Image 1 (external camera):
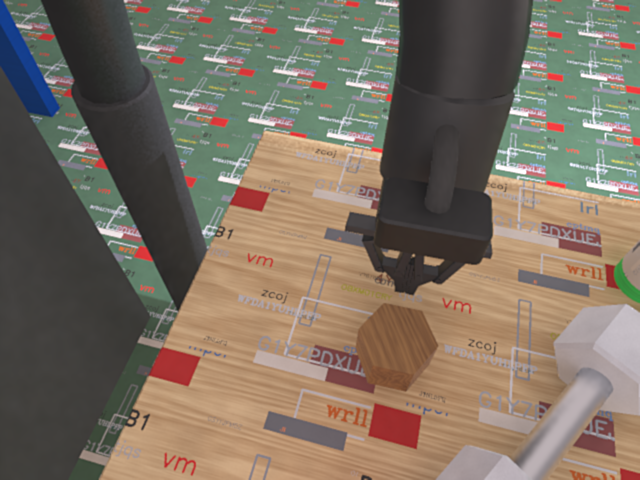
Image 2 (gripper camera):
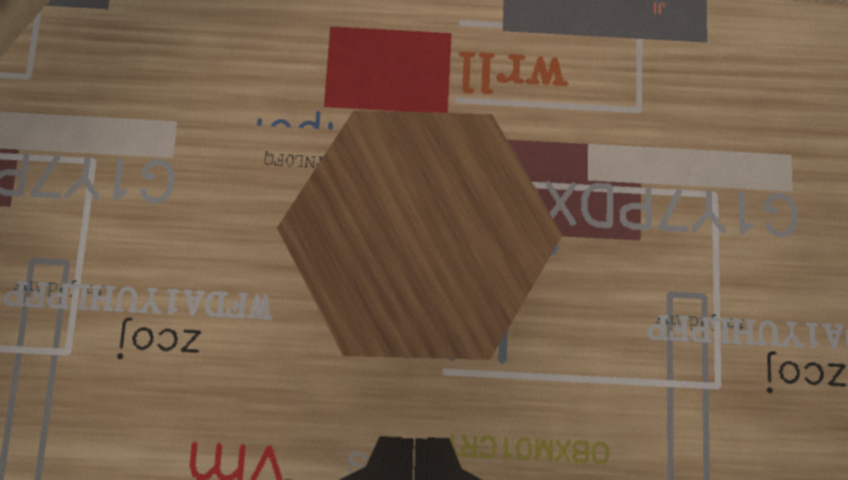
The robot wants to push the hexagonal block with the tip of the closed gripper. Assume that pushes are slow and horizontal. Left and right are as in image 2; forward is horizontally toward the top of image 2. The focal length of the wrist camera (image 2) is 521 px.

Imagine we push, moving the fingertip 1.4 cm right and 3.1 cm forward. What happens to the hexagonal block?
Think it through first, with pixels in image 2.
The push goes from (413, 461) to (477, 319).
In image 2, it goes mostly up.
The center of mass is at (419, 242).
The push's line passes right of the center of mass.
Pushing up, right of the center of mass, turns it counterclockwise.
Answer: It slides, and turns counterclockwise by about 10° (seen from above).
